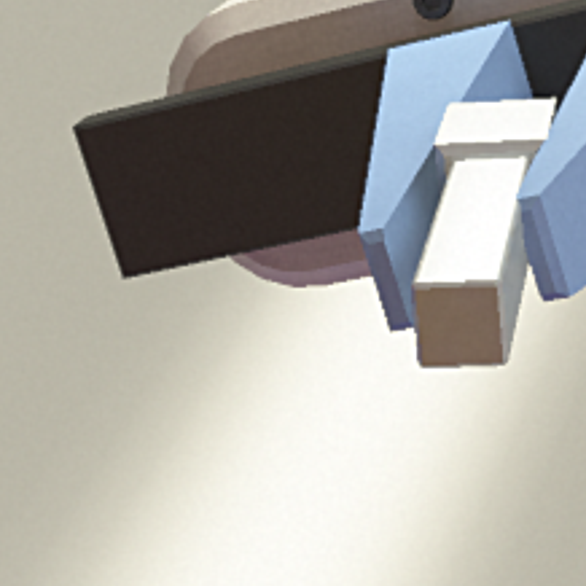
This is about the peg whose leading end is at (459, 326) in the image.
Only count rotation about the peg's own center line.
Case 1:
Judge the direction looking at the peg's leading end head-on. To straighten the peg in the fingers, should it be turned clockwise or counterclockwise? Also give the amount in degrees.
12 degrees counterclockwise
